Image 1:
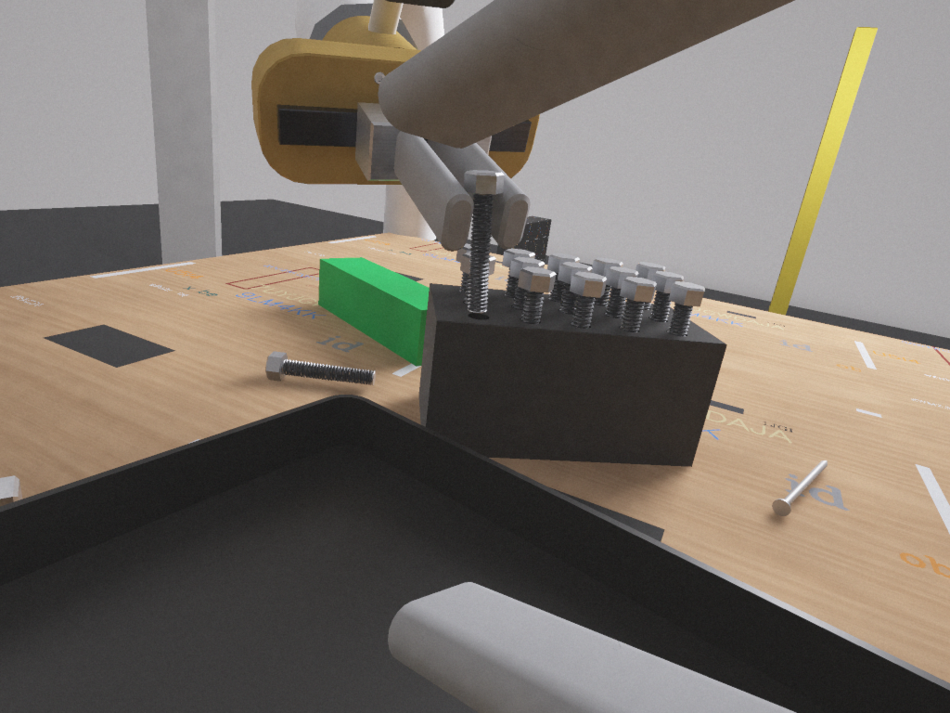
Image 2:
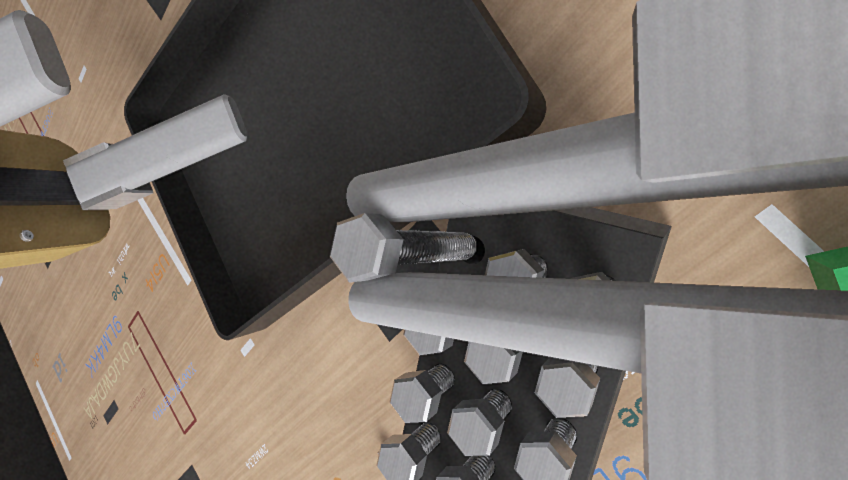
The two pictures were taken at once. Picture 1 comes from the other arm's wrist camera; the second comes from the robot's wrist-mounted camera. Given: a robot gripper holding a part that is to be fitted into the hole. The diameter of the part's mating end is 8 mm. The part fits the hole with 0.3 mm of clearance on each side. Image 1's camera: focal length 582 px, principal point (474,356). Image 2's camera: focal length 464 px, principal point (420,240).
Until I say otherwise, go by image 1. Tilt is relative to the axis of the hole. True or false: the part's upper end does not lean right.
true
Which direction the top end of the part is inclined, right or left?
It is inclined to the left.
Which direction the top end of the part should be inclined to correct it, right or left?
It should be inclined to the right.
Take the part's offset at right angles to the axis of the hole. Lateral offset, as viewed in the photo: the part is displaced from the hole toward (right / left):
Left
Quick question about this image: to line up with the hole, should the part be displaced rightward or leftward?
It should be displaced rightward.
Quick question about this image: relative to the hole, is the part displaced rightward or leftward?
It's displaced leftward.
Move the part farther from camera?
Yes
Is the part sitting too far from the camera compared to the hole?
No
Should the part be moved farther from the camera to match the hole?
Yes
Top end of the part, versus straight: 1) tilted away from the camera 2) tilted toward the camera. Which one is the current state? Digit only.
2
